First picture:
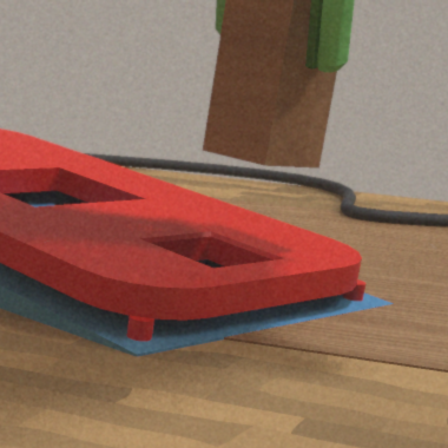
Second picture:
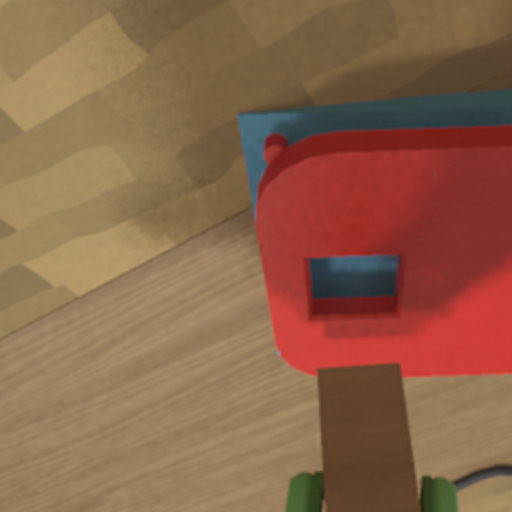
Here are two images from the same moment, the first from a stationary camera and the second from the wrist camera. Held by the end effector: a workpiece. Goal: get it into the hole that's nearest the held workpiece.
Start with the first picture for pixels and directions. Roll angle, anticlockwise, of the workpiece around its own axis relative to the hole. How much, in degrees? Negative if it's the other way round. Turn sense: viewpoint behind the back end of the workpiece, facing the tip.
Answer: 0
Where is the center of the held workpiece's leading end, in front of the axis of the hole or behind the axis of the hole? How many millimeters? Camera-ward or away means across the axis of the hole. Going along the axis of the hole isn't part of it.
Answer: Behind, 8.7 mm
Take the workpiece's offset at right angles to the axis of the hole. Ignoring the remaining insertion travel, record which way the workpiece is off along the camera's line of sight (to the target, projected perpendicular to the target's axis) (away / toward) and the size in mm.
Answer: Away, 8.7 mm
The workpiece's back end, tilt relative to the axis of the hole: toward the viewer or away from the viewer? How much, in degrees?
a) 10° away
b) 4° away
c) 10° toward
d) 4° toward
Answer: b
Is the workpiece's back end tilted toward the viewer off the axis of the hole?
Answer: No
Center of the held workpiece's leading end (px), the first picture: (260, 159)
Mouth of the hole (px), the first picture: (212, 248)
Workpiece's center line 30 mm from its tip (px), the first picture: (284, 23)
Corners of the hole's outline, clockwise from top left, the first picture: (145, 239), (211, 232), (279, 257), (213, 266)
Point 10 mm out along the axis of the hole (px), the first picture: (219, 205)
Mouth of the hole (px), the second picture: (354, 289)
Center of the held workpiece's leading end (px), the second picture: (358, 385)
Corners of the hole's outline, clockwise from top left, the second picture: (307, 260), (401, 257), (396, 315), (312, 318)
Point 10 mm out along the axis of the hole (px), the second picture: (356, 322)
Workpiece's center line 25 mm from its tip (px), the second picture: (367, 485)
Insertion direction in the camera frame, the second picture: [-0.03, -0.81, 0.59]
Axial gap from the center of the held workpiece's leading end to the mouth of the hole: 20.1 mm
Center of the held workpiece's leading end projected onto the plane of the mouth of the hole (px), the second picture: (354, 319)
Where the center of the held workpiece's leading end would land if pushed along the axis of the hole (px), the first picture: (246, 244)
